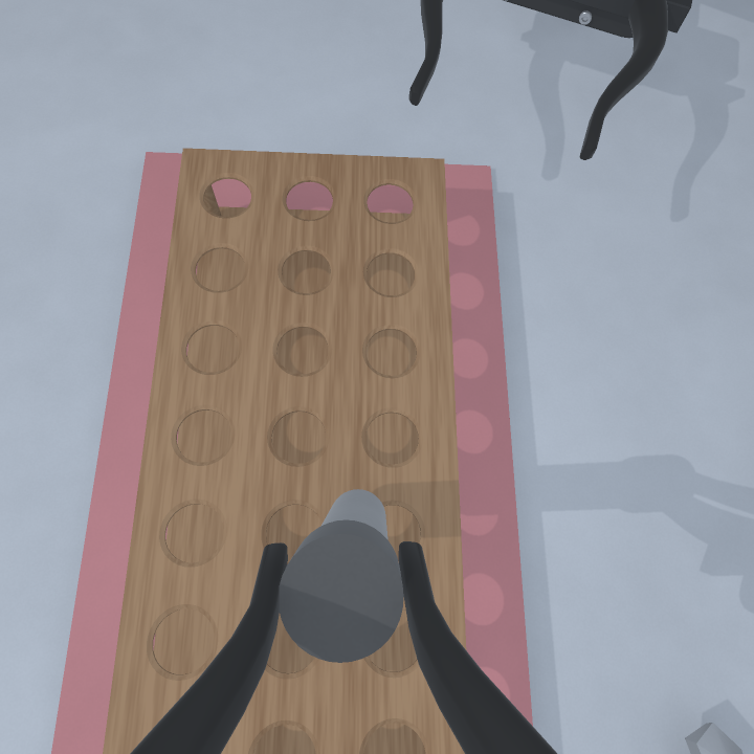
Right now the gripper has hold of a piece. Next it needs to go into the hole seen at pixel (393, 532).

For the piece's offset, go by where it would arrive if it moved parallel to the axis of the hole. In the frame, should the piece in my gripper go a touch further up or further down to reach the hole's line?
down

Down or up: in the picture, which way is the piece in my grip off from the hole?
up

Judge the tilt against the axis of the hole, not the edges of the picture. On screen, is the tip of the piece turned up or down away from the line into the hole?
up

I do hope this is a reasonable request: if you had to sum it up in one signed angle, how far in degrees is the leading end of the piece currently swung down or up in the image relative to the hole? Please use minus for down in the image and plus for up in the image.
+15°

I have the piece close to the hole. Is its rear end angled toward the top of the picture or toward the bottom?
Bottom

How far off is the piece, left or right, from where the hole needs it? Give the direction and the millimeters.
11 mm left

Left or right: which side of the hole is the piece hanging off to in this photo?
left

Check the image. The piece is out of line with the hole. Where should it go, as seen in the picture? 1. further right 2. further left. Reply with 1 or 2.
1

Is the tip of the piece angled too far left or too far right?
Too far right
